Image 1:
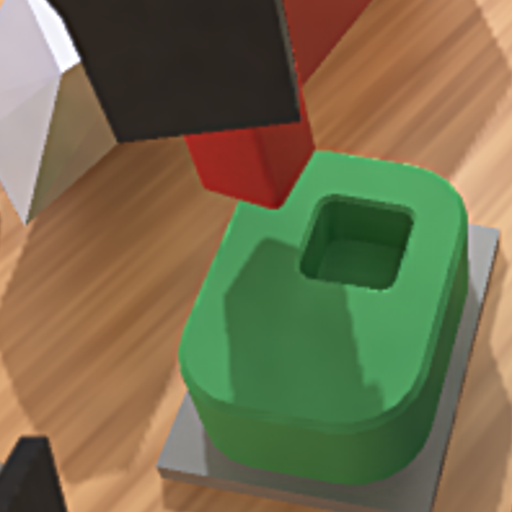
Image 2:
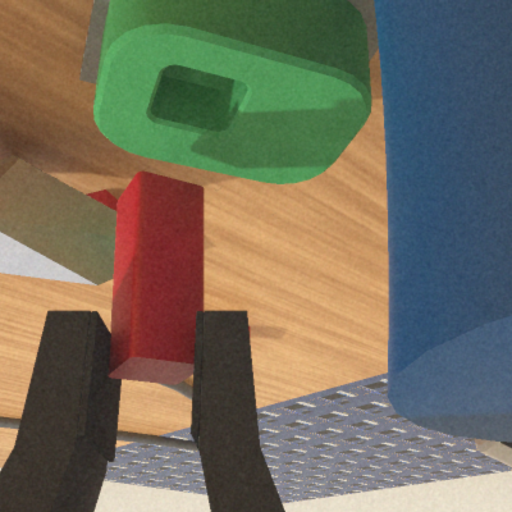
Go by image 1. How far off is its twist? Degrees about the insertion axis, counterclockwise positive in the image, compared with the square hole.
-9

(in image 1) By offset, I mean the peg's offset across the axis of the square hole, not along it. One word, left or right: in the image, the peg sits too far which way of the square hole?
left

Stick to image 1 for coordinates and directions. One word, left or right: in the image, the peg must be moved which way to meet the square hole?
right

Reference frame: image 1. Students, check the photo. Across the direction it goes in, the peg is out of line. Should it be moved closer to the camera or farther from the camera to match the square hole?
Closer

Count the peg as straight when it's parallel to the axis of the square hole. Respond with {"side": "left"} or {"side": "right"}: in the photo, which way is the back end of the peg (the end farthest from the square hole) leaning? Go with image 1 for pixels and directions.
{"side": "left"}

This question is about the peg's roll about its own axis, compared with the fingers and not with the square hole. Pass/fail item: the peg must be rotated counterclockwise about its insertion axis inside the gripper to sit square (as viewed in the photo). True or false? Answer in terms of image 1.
True

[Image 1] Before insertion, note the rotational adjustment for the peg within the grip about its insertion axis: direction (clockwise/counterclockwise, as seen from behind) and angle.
Counterclockwise, 30°
